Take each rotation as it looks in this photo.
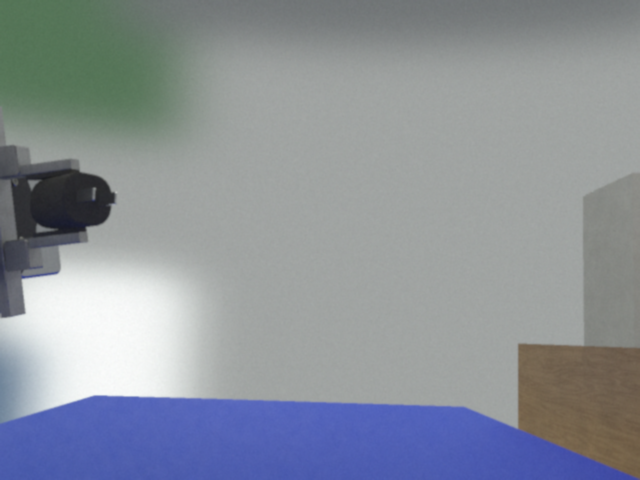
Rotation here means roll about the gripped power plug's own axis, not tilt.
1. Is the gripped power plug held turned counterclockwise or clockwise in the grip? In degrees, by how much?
Clockwise, 11.3 degrees
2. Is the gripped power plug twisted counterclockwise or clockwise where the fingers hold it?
Clockwise
